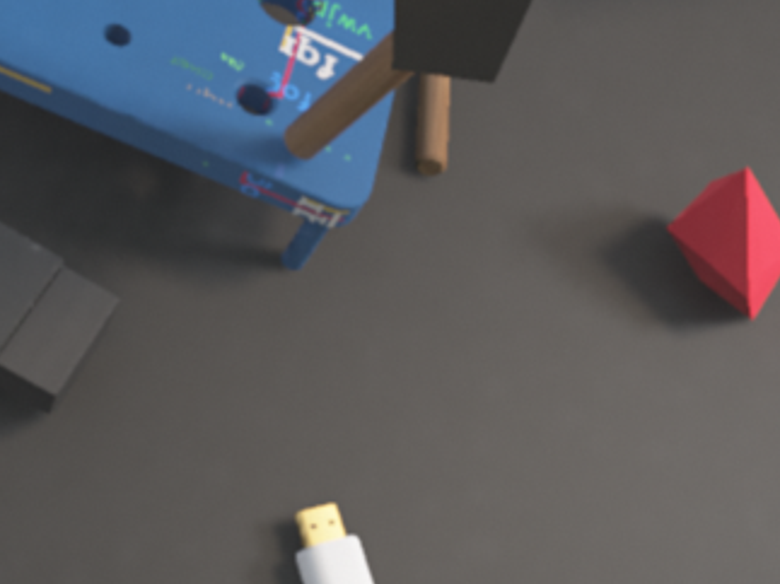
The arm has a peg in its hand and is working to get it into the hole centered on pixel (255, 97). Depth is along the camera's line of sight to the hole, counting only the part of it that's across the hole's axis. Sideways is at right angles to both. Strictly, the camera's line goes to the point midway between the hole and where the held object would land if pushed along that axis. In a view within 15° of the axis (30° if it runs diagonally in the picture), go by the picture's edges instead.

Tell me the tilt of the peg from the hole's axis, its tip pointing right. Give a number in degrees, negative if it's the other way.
-13.9
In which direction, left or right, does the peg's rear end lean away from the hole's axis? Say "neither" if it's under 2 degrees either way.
Right
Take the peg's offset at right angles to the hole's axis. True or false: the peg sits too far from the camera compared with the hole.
False
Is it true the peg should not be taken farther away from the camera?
No
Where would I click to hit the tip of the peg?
(298, 144)
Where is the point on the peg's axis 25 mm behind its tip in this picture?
(384, 68)
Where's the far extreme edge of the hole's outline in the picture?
(262, 84)
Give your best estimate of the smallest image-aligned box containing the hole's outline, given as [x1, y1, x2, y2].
[236, 80, 274, 113]
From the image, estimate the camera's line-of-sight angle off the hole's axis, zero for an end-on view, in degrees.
44.8 degrees
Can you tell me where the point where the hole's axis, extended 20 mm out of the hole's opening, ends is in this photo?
(292, 18)
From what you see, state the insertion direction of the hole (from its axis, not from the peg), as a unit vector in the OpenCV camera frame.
[-0.35, 0.39, 0.85]
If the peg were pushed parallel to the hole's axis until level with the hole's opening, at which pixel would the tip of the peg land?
(294, 151)
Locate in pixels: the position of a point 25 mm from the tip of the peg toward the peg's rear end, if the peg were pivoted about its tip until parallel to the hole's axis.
(352, 46)
